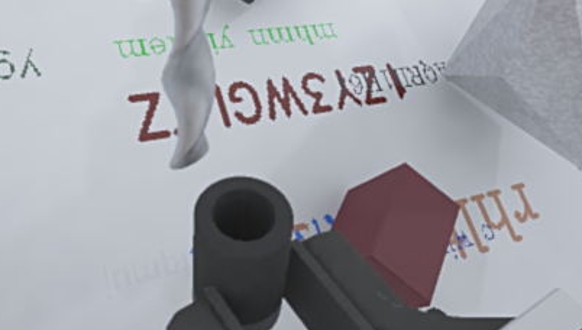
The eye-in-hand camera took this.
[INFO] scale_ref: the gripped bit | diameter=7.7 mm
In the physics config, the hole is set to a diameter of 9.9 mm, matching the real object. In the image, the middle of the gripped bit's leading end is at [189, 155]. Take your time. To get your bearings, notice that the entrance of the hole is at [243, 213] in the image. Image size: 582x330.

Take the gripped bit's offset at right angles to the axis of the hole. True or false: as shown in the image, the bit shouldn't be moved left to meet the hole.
True
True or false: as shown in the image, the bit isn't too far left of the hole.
False
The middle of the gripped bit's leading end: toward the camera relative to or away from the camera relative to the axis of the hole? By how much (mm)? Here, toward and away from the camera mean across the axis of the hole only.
3.0 mm away
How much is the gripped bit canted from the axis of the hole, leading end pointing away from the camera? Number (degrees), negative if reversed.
0
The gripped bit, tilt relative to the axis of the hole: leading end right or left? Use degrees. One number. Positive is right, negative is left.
1
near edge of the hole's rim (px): [243, 240]
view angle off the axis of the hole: 38 deg
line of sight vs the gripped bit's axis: 43 deg
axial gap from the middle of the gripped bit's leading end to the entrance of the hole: 9.1 mm
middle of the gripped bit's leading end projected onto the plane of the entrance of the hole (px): [189, 195]
